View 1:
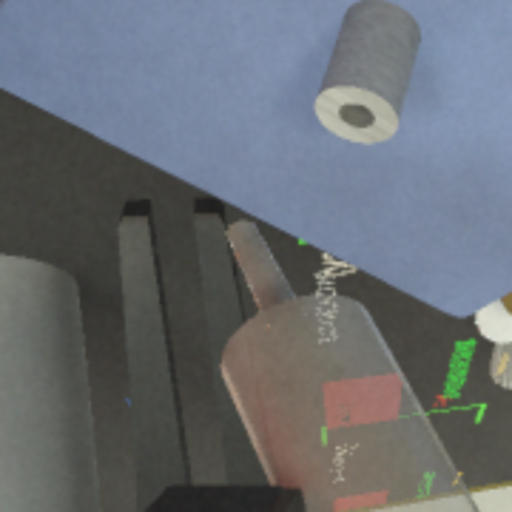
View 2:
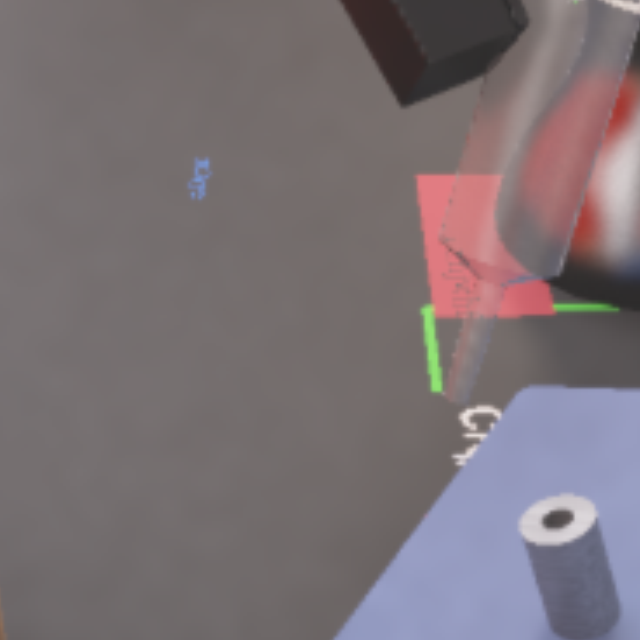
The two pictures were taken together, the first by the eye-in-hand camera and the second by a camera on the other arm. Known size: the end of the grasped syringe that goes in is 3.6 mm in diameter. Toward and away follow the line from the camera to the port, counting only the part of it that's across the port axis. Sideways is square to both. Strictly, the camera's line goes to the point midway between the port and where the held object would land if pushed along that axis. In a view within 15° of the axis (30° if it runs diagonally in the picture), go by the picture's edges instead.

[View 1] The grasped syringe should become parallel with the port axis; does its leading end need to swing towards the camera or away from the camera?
towards

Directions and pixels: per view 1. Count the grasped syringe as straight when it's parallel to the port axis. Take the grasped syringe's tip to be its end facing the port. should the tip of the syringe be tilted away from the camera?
no

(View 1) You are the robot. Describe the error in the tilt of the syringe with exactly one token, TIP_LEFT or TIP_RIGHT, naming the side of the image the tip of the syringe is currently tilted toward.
TIP_LEFT

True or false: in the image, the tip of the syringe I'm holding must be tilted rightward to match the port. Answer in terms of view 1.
True

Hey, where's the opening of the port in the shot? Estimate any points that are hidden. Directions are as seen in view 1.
(356, 115)

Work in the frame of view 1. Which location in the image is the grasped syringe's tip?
(241, 231)

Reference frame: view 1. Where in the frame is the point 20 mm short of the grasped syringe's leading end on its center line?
(308, 365)

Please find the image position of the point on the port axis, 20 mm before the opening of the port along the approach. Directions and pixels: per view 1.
(317, 248)

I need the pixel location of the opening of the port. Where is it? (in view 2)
(557, 519)

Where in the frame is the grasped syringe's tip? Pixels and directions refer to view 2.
(455, 399)

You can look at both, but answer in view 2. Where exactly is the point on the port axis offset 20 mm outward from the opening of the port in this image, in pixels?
(518, 382)

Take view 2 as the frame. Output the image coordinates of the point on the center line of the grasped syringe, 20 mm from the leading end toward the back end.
(505, 234)

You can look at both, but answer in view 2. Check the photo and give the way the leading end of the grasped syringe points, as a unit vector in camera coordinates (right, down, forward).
[-0.26, 0.92, 0.28]

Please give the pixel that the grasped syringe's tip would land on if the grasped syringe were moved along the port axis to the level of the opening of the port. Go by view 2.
(497, 532)

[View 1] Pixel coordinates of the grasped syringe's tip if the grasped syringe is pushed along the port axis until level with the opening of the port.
(289, 99)

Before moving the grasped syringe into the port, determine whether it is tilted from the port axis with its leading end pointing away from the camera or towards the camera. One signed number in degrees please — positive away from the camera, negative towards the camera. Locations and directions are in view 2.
-10

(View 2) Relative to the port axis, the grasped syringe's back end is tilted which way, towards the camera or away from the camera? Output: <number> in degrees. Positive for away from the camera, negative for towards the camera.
10
